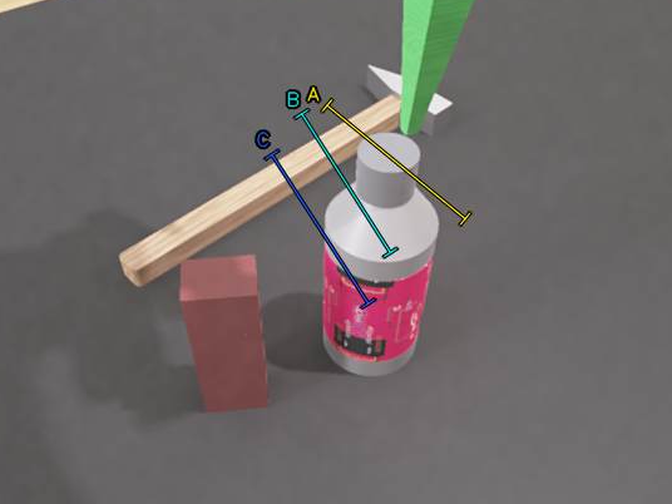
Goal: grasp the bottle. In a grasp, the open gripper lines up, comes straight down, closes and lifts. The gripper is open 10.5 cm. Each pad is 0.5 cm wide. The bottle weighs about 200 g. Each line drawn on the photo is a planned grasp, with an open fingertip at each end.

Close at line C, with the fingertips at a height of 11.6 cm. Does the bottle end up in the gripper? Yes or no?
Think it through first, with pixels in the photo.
Open fingertips: (271, 154) and (368, 303)
Way in: clear.
Between the pads: nothing. They close 1.9 cm to the side of it.
Answer: No
